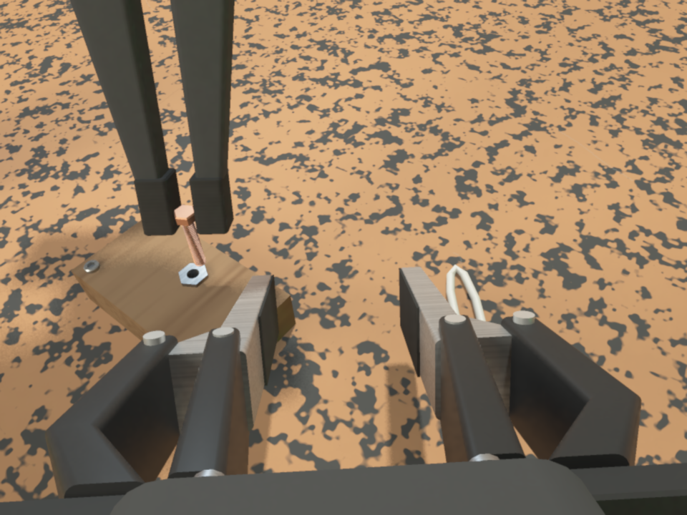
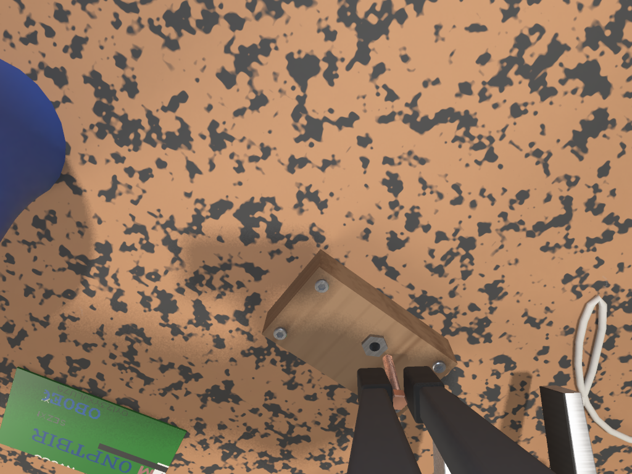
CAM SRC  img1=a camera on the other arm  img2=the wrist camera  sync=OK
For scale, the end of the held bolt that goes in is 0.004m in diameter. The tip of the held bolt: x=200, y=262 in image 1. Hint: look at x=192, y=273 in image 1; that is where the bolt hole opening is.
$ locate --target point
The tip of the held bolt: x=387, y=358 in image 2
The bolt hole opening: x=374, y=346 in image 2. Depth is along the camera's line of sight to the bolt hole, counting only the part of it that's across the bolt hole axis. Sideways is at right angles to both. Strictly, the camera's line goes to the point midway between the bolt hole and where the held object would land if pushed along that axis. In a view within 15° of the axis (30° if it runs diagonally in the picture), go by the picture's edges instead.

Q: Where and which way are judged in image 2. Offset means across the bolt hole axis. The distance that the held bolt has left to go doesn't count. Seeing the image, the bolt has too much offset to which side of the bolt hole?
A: The right

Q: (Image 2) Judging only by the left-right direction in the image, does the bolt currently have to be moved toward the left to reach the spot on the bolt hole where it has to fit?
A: Yes

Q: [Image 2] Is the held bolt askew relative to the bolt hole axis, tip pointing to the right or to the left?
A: Left

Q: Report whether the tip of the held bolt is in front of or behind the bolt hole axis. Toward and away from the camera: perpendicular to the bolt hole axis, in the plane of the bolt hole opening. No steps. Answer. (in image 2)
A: Behind

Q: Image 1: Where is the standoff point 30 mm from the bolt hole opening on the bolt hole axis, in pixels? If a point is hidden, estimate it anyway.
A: x=168, y=211

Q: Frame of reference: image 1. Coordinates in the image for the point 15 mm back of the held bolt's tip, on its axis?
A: x=190, y=231

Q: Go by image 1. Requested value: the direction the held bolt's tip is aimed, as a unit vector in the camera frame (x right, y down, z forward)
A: [0.01, 0.66, 0.75]

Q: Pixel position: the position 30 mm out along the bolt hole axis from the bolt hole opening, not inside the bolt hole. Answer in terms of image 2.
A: x=382, y=400

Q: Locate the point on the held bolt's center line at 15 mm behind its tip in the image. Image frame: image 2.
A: x=393, y=385

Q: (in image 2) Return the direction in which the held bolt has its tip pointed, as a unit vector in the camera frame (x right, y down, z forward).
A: [-0.01, -0.38, 0.92]

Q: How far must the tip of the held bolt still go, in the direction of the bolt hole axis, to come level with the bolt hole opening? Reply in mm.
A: 6.5 mm

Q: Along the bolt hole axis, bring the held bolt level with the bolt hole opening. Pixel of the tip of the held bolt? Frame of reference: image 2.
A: x=385, y=348

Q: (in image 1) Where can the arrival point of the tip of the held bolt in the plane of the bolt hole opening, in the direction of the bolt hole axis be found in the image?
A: x=205, y=274
